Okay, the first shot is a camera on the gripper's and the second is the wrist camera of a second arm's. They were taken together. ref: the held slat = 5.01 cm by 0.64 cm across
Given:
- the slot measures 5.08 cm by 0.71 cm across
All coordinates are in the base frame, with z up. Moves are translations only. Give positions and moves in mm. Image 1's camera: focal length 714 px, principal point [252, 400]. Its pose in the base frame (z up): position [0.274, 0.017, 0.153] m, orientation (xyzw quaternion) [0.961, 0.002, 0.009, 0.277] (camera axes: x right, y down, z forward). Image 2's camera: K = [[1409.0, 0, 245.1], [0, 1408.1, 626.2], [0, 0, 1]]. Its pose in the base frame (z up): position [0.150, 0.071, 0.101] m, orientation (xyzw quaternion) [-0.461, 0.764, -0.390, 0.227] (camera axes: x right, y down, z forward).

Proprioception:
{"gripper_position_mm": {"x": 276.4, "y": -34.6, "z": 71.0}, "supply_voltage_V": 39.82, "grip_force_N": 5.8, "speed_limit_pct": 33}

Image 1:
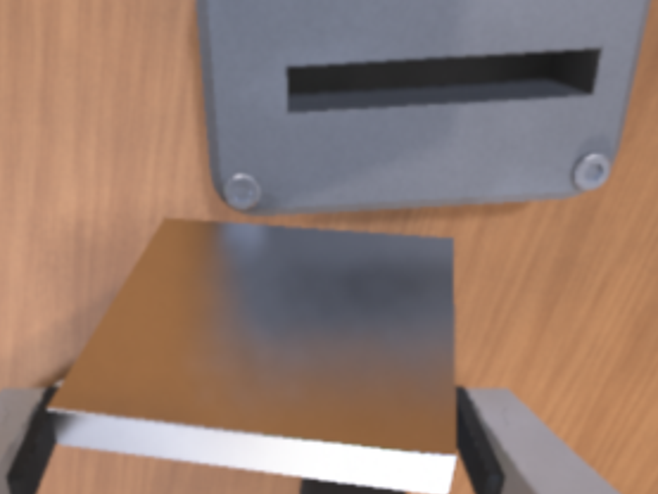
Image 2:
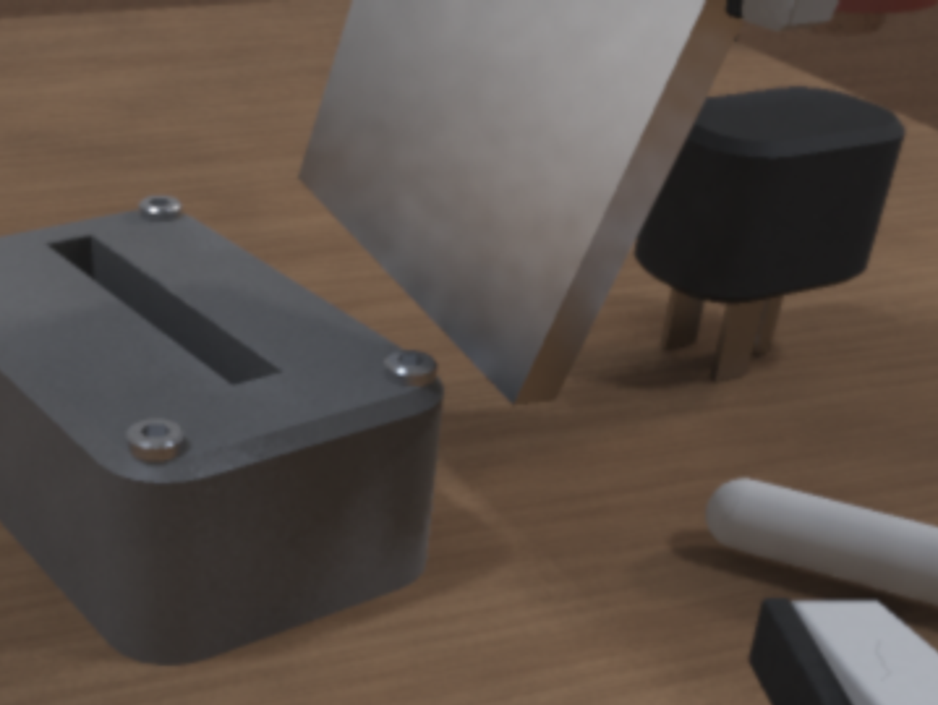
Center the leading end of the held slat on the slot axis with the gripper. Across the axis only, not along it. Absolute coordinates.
{"x": 298.3, "y": -9.1, "z": 71.0}
